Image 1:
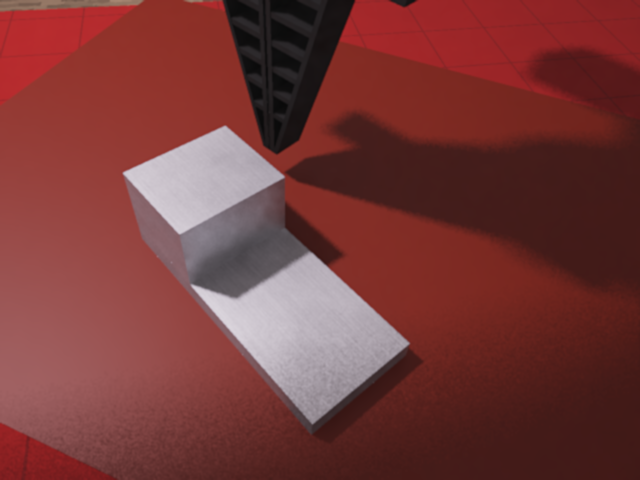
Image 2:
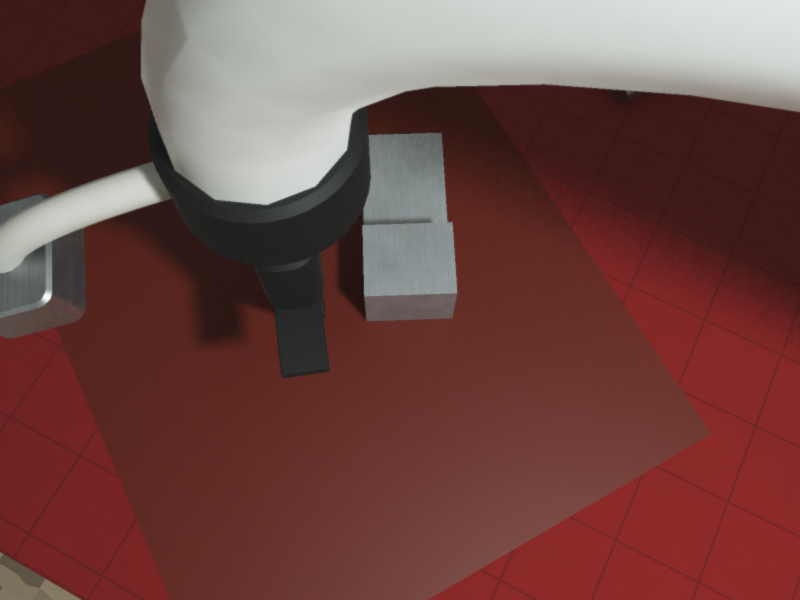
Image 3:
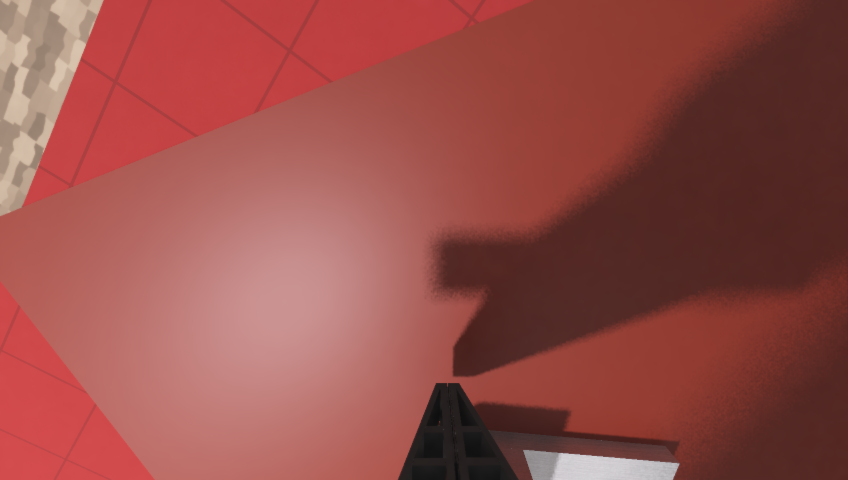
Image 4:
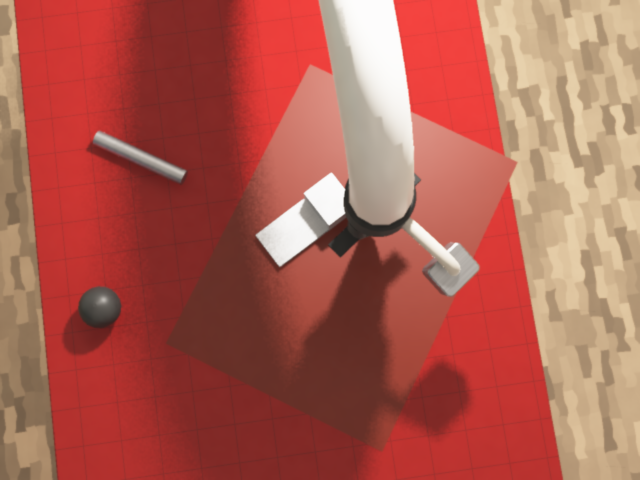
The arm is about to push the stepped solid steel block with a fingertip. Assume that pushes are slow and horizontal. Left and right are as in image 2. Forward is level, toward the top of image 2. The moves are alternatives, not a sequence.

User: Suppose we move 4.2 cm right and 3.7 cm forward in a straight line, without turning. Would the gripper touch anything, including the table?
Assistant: Yes.

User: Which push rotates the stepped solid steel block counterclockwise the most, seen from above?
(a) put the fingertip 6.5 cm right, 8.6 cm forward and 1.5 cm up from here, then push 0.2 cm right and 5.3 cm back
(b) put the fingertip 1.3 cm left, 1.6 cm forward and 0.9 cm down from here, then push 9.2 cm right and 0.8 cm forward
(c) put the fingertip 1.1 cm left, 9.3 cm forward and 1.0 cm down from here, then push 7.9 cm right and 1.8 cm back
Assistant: (b)

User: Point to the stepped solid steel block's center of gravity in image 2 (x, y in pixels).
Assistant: [407, 247]

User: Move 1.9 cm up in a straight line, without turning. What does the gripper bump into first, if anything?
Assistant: Nothing

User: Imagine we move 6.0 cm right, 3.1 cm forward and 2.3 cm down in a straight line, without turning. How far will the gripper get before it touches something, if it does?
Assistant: About 2.4 cm

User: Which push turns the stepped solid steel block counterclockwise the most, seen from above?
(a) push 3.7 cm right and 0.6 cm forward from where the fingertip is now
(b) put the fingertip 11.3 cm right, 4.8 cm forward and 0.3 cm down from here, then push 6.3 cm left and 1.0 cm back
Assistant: (a)
